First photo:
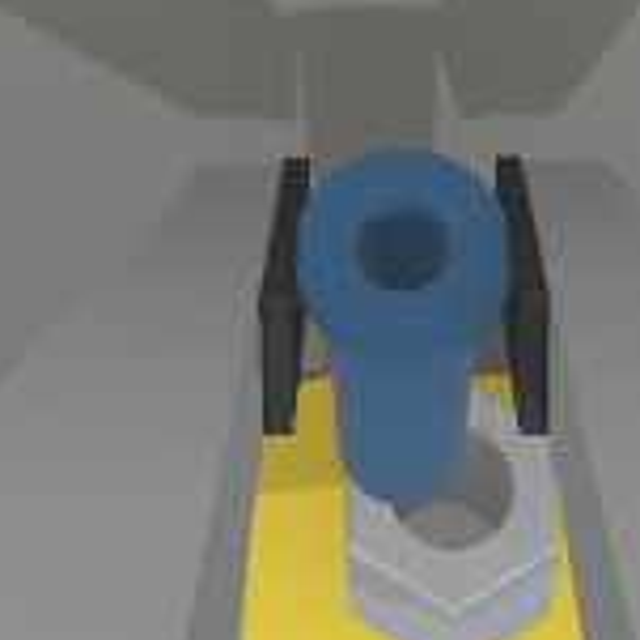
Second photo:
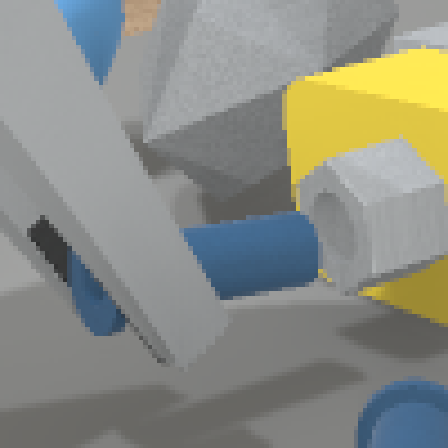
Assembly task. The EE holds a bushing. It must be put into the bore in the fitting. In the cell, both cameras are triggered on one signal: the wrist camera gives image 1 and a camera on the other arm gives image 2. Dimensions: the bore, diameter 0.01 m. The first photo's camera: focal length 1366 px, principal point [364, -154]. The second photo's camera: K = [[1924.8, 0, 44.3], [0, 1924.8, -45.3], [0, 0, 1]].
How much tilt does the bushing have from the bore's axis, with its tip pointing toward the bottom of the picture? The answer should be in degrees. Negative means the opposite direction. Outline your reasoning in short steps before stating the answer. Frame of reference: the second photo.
Tip at [300, 248]
20 mm back along its center line: [163, 271]
If it were straight, that would be at [165, 288]
The difference has a component of 17.6 px toward the top of the picture
At about 8.19 px/mm, that's 17.6 / 8.19 = 2.1 mm
Its tail end leans asin(2.1 / 20) = 6° that way, so its tip points toward the bottom of the picture
So: +6
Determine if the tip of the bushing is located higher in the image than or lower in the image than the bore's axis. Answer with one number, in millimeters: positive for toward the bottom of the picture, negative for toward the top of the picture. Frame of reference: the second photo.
+1.2
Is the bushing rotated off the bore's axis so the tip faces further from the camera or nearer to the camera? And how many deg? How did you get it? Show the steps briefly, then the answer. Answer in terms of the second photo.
Tip at [300, 248]
20 mm back along its center line: [163, 271]
If it were straight, that would be at [165, 288]
The difference has a component of 2.3 px nearer to the camera
At about 3.52 px/mm, that's 2.3 / 3.52 = 0.7 mm
Its tail end leans asin(0.7 / 20) = 2° that way, so its tip points further from the camera
So: Further, 2 degrees
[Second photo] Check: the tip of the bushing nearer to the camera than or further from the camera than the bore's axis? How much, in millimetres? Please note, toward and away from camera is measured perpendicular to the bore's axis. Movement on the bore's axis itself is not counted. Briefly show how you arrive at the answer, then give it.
The second photo: tip at [300, 248], bore at [333, 228]
The first photo: tip at [401, 437], bore at [450, 484]
Let g be the gap along the axis, d the offset away from the second photo's camera, and s the offset downward in the second photo
s ≈ 1.2 mm
In the second photo it looks 4.9 mm out along the axis: 0.86 g + 0.52 d = 4.9
In the first photo it looks -3.8 mm across the axis (right is positive): 0.91 d - 0.42 s = -3.8
Solving: g = 7.9 mm, d = -3.6 mm
So: Nearer, 3.6 mm
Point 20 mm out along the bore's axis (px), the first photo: [456, 349]
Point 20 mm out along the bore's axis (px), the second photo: [204, 267]
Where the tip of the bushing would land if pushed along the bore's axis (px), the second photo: [350, 232]
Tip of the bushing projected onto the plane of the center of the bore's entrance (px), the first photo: [401, 486]
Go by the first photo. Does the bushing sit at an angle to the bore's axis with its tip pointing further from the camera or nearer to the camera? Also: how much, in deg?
Further, 6 degrees
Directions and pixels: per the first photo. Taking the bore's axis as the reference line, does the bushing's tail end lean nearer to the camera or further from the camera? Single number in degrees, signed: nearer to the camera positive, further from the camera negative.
+6
